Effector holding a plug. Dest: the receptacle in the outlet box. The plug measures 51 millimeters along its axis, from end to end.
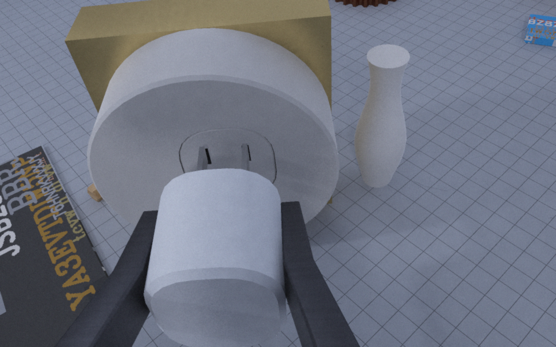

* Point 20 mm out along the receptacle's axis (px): (226, 215)
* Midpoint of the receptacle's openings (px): (228, 166)
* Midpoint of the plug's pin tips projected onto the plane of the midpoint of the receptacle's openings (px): (227, 154)
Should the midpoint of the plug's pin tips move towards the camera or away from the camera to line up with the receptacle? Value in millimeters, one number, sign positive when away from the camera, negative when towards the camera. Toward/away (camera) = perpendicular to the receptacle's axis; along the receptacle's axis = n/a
5.1
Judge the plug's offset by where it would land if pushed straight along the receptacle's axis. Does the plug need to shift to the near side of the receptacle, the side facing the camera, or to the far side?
far
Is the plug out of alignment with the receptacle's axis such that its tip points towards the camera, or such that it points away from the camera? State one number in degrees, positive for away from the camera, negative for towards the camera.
0.0
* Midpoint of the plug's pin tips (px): (227, 163)
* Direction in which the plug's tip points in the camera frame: [-0.03, -0.73, 0.68]
